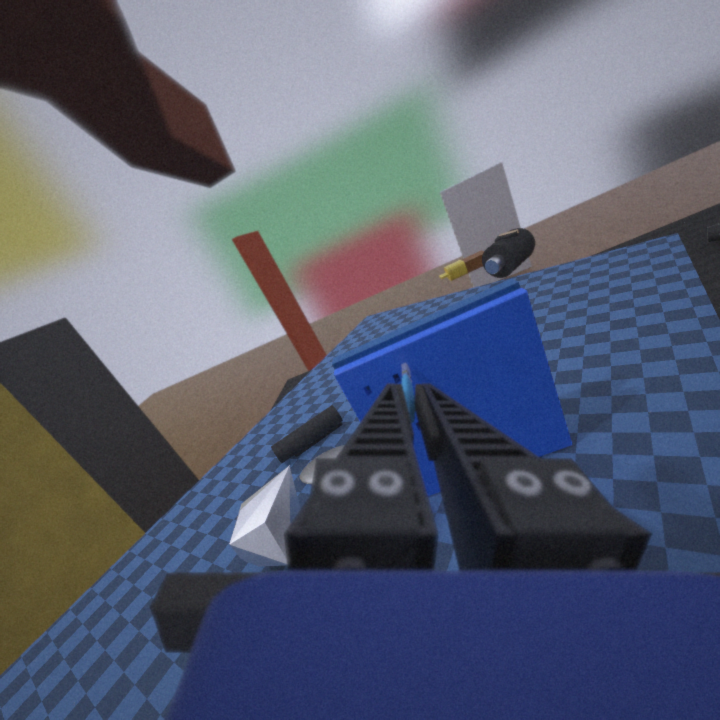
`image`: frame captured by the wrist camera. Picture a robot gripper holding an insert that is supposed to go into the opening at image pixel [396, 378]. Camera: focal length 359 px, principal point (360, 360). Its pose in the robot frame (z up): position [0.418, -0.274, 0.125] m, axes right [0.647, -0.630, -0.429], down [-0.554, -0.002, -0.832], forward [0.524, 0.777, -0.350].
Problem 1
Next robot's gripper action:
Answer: Tilt the insert's back end 5° right and 2° closer to the camera, pivoting on its tip. Turn it 4° clockwise, as seen from its back end. Move the insert 4.5 mm left and 4.5 mm farther from the camera. Then slide it straight in.
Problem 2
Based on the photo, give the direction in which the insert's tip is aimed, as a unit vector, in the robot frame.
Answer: [0.77, 0.64, 0.03]
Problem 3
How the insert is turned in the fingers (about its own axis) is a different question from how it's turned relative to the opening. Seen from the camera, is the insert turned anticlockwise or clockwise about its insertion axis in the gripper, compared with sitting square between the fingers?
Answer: Anticlockwise
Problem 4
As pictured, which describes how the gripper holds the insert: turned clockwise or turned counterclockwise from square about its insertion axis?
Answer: It's held turned counterclockwise from square.
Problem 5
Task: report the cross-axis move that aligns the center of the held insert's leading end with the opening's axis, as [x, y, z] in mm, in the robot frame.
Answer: [-3.8, 3.7, -3.6]
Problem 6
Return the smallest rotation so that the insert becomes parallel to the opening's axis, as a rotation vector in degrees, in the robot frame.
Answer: [-1, 1, 6]
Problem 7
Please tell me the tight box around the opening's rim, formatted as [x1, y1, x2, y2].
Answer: [391, 373, 401, 384]
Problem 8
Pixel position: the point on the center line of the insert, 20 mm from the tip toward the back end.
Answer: (407, 394)
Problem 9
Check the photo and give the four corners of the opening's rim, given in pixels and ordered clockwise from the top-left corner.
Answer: (391, 375), (397, 373), (401, 381), (396, 384)
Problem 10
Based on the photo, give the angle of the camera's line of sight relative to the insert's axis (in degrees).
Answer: 28
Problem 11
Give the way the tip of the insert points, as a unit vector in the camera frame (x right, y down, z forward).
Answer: [0.08, -0.45, 0.89]
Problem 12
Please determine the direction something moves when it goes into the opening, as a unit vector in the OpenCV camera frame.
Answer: [0.00, -0.39, 0.92]
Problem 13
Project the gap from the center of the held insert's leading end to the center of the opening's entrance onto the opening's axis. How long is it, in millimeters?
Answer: 1.1 mm
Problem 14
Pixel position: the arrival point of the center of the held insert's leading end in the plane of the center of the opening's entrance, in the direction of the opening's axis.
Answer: (405, 365)
